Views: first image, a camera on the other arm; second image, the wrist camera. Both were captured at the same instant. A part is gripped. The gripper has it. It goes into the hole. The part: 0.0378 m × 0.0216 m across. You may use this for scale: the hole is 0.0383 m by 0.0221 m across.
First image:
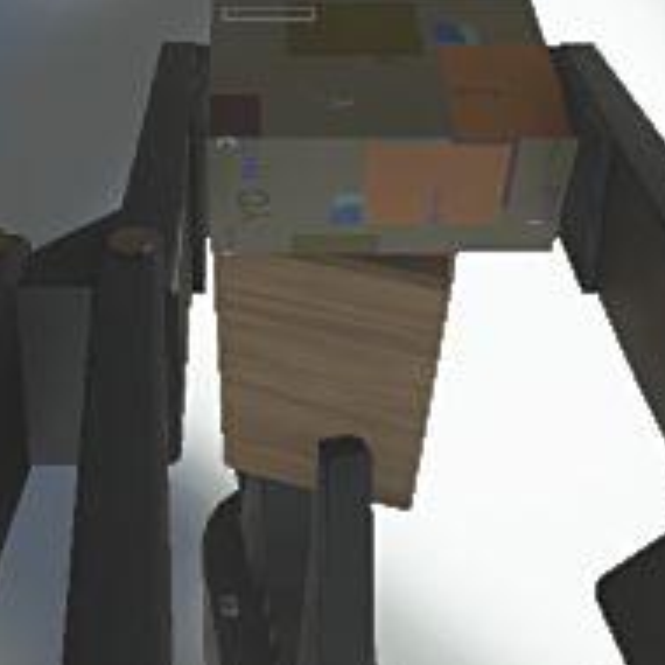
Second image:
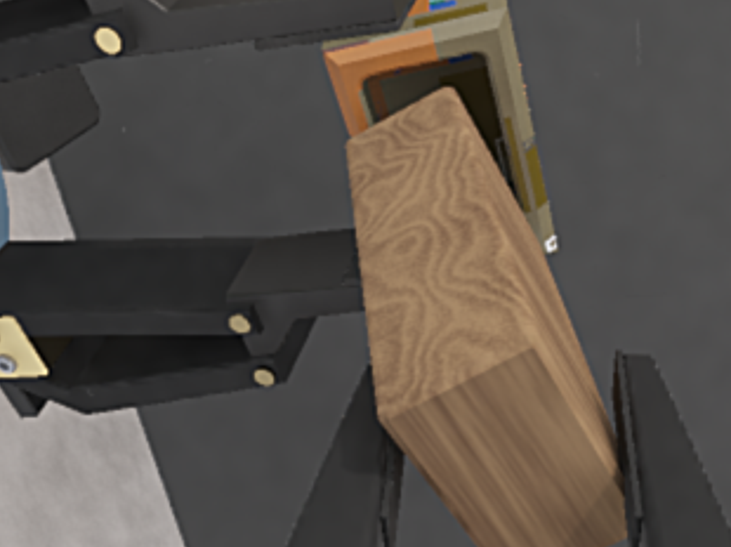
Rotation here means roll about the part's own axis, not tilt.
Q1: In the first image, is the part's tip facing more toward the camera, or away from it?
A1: toward
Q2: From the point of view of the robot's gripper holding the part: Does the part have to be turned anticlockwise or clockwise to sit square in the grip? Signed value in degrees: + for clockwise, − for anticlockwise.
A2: +26.0
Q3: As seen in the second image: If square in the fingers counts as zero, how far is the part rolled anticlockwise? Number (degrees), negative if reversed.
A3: +26.0
